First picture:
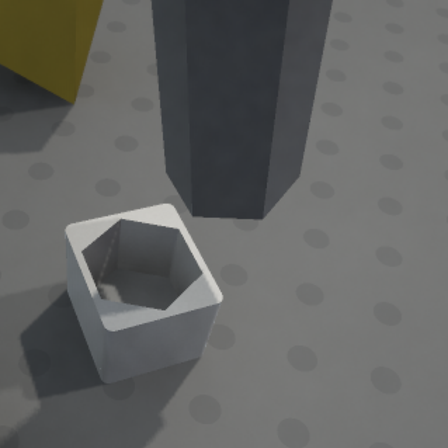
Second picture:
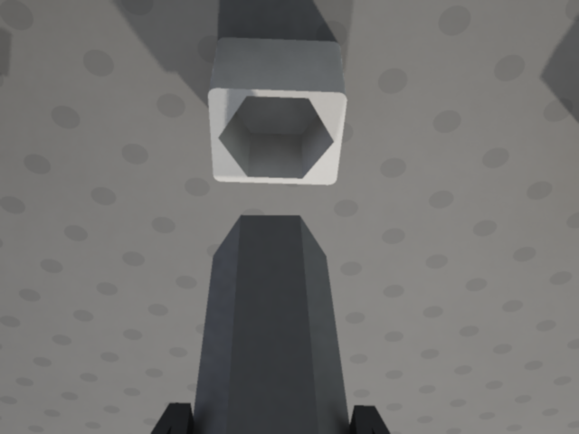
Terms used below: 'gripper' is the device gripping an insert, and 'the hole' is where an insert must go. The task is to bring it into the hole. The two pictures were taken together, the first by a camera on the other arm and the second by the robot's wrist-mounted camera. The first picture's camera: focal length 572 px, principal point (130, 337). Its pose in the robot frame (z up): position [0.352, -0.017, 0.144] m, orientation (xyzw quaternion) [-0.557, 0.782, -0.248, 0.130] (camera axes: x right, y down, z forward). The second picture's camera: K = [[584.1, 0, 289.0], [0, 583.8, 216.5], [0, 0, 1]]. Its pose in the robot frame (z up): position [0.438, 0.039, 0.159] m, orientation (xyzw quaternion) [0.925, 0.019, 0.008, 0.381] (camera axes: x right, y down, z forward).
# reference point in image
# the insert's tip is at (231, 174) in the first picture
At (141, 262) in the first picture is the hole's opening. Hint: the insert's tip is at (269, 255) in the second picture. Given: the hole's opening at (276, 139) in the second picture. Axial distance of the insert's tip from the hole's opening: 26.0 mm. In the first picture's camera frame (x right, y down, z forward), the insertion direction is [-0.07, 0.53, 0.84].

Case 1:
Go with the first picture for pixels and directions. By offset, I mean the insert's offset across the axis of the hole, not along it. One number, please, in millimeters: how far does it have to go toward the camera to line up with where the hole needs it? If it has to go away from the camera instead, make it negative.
+9.7 mm

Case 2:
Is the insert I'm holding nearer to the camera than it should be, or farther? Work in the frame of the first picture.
It's farther than it should be.

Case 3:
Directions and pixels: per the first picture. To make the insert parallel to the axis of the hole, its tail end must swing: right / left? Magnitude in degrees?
Right, 10 deg

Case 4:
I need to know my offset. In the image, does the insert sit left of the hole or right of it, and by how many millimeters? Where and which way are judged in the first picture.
Right of it, 17.1 mm

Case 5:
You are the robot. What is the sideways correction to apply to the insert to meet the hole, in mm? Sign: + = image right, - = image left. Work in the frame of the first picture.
-17.1 mm

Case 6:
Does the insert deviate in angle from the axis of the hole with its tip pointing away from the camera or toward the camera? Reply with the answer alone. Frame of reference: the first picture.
Away
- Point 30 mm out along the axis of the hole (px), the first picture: (154, 174)
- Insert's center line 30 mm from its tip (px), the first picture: (237, 56)
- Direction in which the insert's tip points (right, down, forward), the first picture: [0.12, 0.49, 0.86]
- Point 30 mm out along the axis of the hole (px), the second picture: (274, 215)
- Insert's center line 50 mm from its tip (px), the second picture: (271, 407)
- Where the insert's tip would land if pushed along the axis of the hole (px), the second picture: (271, 191)
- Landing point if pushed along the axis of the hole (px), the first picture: (210, 248)

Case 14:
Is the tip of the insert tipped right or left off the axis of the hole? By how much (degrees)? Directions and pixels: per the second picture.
Left, 1 deg

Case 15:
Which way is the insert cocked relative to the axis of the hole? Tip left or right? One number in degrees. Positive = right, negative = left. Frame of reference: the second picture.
-1

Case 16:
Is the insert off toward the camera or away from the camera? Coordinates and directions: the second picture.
away from the camera

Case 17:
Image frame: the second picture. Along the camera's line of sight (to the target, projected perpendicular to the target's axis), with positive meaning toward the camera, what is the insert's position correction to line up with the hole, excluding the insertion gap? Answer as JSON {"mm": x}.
{"mm": 19.7}
